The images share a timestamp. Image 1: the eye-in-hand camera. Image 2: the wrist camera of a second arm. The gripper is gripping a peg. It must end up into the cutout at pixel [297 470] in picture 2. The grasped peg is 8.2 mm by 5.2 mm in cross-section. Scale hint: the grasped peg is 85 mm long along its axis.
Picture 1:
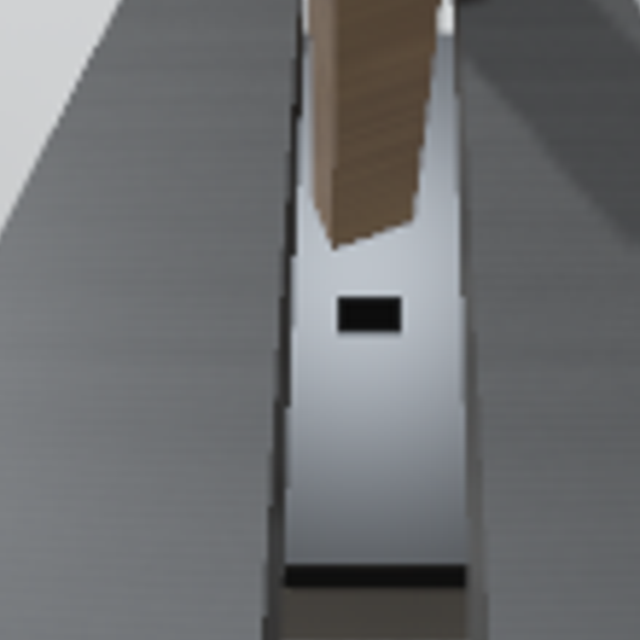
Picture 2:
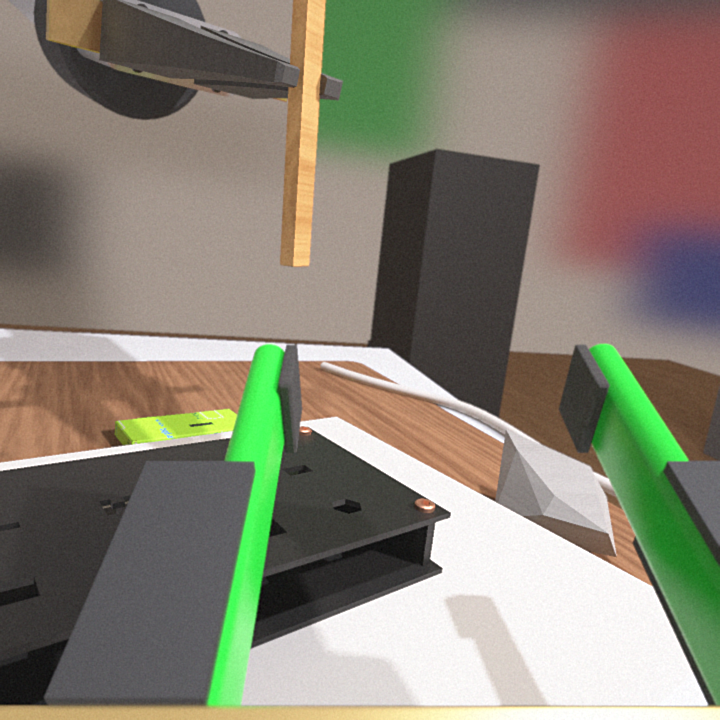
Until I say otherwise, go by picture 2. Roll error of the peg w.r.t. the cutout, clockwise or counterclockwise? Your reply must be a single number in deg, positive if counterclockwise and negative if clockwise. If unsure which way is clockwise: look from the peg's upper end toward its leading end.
21.9

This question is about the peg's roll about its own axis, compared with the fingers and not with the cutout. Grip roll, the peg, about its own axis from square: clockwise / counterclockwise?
counterclockwise

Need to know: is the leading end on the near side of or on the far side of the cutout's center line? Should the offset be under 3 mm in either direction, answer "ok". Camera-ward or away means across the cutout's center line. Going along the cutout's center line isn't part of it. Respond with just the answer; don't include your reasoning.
far side

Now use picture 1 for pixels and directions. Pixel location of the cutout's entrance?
(369, 315)

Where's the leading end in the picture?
(363, 213)

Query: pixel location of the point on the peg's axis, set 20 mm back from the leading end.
(368, 120)

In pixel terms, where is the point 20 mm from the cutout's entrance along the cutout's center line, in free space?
(369, 261)

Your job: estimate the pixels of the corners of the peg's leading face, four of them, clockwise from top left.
(312, 204), (393, 176), (413, 223), (332, 252)

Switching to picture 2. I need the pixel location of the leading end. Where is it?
(294, 266)

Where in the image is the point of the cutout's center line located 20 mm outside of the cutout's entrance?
(302, 410)

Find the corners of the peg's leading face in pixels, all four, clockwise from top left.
(279, 265), (295, 264), (309, 266), (293, 267)

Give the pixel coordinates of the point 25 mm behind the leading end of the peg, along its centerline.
(299, 182)

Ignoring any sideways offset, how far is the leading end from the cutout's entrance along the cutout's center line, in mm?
63.6 mm

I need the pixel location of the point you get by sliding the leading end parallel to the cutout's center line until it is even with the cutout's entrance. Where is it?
(279, 456)

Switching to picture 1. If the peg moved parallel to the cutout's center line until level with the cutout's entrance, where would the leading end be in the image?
(366, 401)

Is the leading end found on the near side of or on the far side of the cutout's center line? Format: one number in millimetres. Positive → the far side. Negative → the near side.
-12.1

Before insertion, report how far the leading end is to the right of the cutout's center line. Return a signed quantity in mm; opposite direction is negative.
-0.6
